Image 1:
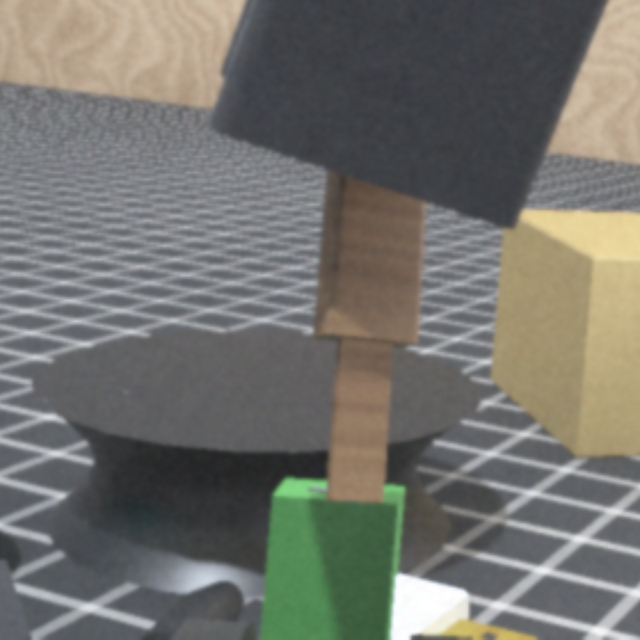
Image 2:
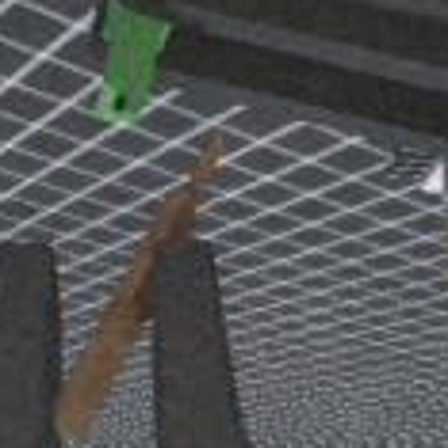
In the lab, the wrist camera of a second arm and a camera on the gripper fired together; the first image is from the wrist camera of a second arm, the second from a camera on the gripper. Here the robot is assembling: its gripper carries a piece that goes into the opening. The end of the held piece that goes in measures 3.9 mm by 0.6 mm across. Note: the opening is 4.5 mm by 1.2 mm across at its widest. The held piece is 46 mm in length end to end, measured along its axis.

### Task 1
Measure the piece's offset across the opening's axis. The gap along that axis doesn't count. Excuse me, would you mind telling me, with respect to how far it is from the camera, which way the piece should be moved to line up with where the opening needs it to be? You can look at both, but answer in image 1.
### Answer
Farther from the camera
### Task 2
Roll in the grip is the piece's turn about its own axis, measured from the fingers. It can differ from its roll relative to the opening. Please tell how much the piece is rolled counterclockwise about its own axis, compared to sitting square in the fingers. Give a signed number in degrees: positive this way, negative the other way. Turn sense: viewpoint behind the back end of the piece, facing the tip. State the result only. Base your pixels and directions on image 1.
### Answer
20
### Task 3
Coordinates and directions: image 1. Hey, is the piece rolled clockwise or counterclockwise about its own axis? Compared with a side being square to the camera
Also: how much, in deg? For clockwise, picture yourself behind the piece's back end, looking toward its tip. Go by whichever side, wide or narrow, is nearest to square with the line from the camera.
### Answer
counterclockwise, 25 deg
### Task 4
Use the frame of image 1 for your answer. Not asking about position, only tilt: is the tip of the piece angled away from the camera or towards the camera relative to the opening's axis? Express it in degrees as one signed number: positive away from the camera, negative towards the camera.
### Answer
-15
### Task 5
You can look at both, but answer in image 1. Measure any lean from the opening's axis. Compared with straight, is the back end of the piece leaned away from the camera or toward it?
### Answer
Away from the camera
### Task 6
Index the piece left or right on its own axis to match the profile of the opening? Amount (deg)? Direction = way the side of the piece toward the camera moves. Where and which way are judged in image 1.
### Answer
left, 31 deg
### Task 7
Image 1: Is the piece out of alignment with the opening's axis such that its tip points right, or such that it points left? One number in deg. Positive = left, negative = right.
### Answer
-1
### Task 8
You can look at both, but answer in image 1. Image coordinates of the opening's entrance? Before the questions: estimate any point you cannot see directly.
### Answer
(340, 491)
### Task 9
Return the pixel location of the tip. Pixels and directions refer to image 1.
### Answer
(354, 501)
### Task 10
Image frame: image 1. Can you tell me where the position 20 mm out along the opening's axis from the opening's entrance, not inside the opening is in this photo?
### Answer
(363, 230)
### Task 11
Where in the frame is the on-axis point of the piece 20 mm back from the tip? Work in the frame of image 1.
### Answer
(374, 211)
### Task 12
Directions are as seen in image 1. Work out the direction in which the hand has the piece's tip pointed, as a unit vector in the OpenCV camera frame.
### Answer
[-0.02, 0.95, -0.31]
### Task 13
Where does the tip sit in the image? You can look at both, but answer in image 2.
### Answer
(220, 139)
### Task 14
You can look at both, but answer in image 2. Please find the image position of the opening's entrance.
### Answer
(119, 104)
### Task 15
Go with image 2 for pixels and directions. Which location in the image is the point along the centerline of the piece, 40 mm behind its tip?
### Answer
(86, 389)
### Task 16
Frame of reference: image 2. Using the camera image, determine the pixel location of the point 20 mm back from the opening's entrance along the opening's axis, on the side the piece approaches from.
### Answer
(89, 233)
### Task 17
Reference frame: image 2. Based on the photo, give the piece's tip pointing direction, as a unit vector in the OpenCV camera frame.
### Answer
[0.46, -0.84, 0.28]
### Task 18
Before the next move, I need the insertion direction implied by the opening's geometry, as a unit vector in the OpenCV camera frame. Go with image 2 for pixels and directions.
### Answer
[0.20, -0.93, 0.31]
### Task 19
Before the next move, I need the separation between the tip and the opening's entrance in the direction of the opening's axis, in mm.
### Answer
2.6 mm
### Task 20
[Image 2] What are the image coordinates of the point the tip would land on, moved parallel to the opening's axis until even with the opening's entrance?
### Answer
(223, 122)
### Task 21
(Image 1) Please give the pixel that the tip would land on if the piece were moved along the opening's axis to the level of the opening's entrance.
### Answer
(351, 540)
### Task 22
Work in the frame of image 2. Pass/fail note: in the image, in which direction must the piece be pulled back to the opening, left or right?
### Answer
Left
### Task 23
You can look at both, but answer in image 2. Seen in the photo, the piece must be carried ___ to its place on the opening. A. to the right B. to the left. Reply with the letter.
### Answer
B
